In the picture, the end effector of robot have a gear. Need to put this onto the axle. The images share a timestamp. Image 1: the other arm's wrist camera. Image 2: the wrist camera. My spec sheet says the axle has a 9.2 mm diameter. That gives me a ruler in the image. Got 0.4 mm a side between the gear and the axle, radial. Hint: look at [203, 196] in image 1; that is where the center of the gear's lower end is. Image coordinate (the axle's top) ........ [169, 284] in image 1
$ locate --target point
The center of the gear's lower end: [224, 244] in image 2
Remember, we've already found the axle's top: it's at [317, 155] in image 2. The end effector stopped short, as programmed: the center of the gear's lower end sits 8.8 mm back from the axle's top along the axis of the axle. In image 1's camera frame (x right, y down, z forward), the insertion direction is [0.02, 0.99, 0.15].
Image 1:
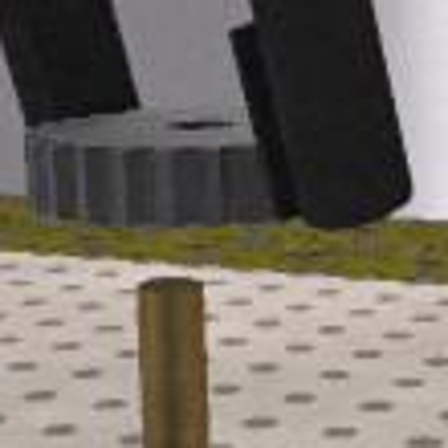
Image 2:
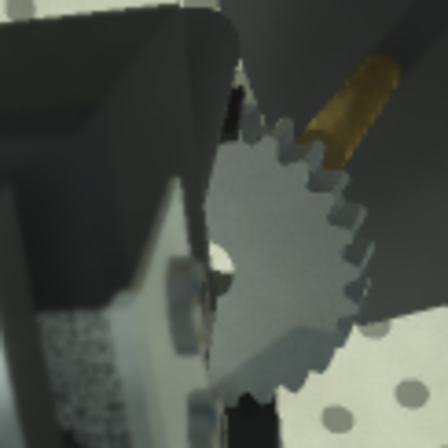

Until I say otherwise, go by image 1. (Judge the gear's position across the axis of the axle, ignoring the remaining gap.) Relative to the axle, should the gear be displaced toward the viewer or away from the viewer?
Toward the viewer
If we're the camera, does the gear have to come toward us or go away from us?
toward us
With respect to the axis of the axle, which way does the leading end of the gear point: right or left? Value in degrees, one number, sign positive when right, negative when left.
0
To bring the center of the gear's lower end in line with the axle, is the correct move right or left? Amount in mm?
Left, 5 mm
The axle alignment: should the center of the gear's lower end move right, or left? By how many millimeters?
Left, 5 mm
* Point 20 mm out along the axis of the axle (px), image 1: [163, 138]
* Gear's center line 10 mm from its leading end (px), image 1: [200, 128]
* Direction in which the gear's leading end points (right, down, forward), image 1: [0.02, 0.99, 0.15]
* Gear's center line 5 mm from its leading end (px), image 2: [214, 256]
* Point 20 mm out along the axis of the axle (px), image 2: [287, 196]
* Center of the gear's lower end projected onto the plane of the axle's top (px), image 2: [240, 225]
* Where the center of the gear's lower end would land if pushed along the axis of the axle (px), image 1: [205, 254]
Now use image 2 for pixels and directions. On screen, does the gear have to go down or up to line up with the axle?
Up
